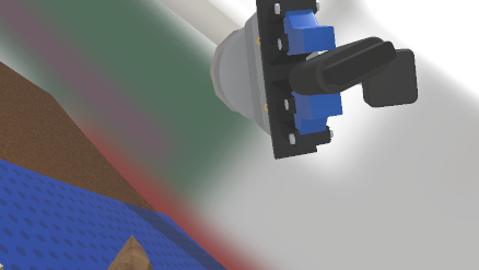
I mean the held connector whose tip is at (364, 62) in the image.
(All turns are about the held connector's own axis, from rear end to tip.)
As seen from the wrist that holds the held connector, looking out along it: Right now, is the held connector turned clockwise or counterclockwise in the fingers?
clockwise
